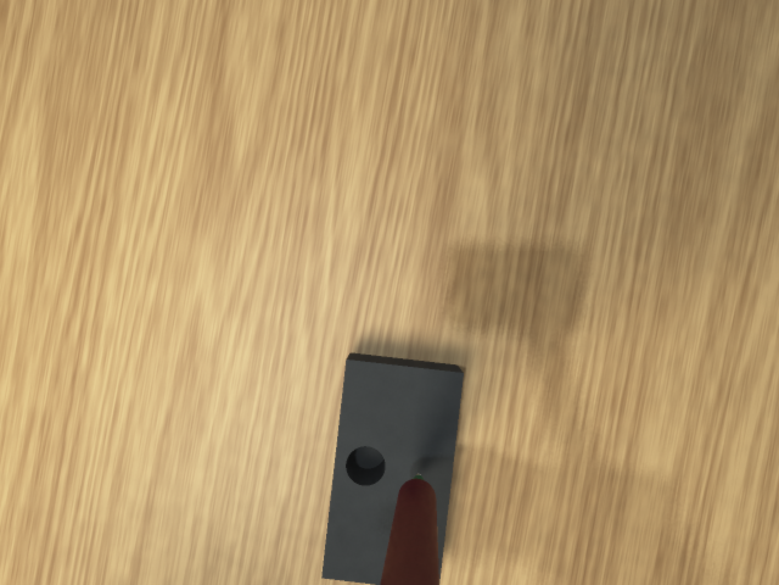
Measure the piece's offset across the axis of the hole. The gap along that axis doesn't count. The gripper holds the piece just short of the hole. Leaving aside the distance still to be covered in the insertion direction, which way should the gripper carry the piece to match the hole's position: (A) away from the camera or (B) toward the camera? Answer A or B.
B

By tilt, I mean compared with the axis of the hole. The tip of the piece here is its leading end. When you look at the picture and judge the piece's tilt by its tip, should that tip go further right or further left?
The tip should go further left.

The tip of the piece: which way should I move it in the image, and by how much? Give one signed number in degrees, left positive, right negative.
5.4°

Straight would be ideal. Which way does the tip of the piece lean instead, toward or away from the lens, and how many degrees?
Away from the lens, 7.9°

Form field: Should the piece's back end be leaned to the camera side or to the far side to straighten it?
The back end should be leaned 7.9° to the far side.

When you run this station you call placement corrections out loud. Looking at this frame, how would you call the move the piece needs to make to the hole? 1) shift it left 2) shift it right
1
